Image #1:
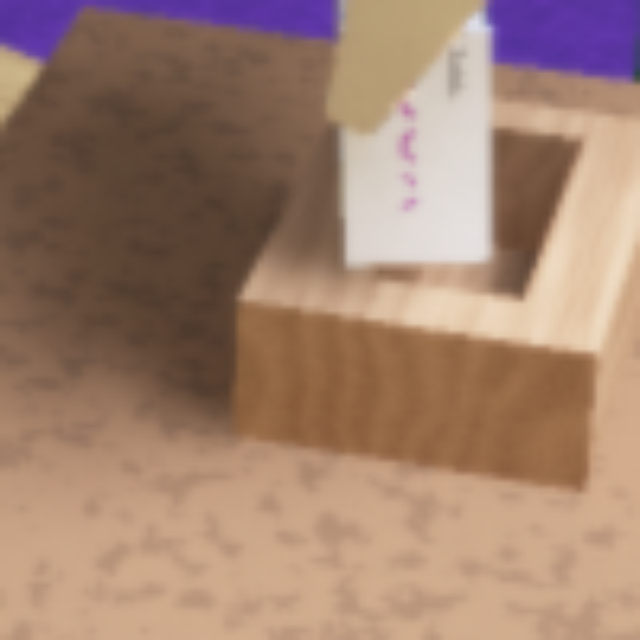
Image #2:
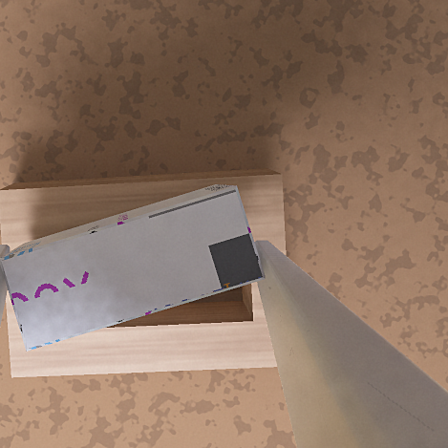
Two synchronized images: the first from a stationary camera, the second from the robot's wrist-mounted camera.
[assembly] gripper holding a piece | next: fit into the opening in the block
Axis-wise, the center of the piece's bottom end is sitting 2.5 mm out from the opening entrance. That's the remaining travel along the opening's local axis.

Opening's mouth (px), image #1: (483, 206)
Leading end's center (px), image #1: (411, 190)
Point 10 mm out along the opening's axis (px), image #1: (488, 135)
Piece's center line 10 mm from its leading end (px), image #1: (410, 117)
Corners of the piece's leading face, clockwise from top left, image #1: (342, 124), (466, 120), (485, 262), (351, 266)
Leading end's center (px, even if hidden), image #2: (131, 250)
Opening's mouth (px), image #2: (149, 285)
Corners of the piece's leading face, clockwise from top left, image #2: (27, 244), (213, 187), (235, 257), (48, 314)
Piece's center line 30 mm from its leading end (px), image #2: (131, 268)
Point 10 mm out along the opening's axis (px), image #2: (149, 297)
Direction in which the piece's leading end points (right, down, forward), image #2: [0.03, 0.03, 1.00]
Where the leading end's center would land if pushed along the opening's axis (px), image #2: (131, 248)
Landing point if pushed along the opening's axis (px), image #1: (410, 208)
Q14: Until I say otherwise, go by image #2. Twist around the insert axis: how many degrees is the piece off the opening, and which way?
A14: 14°, counterclockwise
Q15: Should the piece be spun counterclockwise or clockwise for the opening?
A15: Clockwise
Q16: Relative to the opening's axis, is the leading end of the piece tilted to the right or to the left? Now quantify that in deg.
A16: Left, 2 degrees
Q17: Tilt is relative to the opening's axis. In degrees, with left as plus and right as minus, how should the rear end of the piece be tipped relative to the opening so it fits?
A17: +2°
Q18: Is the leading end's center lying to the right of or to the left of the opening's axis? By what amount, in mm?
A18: Left, 4.1 mm
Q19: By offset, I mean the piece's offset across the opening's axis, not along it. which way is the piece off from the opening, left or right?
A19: left
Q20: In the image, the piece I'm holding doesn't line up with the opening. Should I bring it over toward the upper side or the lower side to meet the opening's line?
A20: lower
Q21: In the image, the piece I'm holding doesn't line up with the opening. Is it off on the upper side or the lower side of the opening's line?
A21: upper
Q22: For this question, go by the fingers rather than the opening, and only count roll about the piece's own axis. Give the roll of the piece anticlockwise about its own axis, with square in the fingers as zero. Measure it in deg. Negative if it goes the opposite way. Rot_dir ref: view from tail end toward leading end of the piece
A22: 16
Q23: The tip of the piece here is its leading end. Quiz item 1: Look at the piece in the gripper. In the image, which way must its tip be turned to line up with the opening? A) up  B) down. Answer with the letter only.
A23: A
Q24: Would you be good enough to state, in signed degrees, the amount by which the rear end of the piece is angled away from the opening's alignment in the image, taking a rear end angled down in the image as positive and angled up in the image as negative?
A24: -5°
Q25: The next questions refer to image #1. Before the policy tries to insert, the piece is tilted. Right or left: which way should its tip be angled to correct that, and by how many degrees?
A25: Left, 4 degrees
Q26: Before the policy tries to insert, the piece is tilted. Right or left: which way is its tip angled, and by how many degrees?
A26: Right, 4 degrees
